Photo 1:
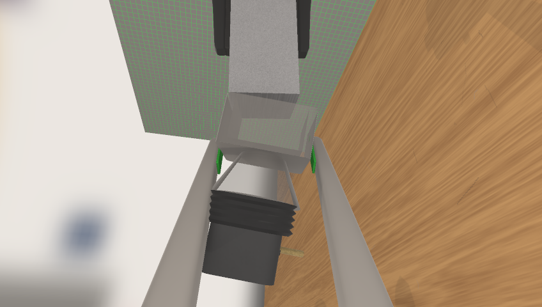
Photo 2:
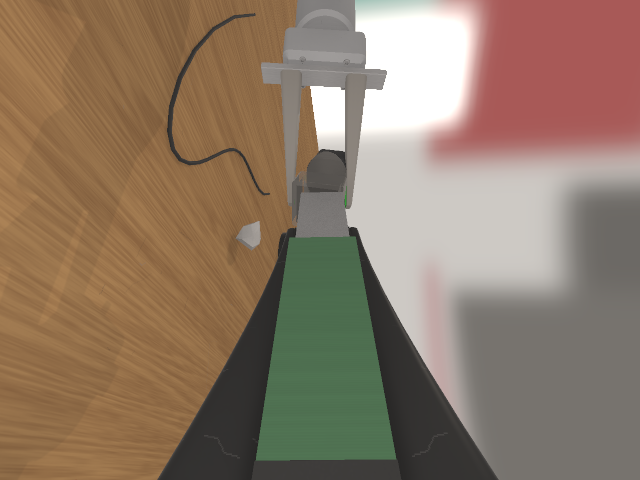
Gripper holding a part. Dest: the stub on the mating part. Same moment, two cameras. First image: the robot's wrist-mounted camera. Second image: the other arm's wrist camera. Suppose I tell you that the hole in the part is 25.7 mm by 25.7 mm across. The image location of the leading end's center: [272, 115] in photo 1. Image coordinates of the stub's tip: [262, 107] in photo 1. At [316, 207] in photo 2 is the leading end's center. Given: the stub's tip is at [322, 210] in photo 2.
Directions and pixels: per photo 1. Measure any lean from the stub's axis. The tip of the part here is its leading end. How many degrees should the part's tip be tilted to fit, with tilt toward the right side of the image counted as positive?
-11°
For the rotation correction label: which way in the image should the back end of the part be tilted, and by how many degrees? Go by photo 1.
Right, 11°
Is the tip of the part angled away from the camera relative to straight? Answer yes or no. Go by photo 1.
no
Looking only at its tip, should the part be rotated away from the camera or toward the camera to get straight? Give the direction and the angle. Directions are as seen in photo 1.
Away from the camera, 2°
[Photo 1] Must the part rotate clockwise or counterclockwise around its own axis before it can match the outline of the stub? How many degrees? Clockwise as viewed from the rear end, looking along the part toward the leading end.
4 degrees clockwise
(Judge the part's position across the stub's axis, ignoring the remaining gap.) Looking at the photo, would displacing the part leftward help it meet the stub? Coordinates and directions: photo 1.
Yes
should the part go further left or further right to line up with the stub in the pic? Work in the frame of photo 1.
further left
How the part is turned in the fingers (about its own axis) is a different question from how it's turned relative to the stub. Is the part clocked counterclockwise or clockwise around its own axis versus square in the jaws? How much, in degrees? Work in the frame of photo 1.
0 degrees
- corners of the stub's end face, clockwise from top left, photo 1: [228, 92], [299, 93], [289, 119], [231, 117]
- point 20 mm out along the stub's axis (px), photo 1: [262, 157]
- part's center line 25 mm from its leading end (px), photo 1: [259, 178]
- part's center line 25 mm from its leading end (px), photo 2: [323, 192]
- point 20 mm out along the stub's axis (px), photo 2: [321, 196]
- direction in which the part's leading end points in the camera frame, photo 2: [-0.19, 0.51, -0.84]
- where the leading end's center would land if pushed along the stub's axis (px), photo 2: [316, 209]
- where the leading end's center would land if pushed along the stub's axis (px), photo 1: [271, 106]
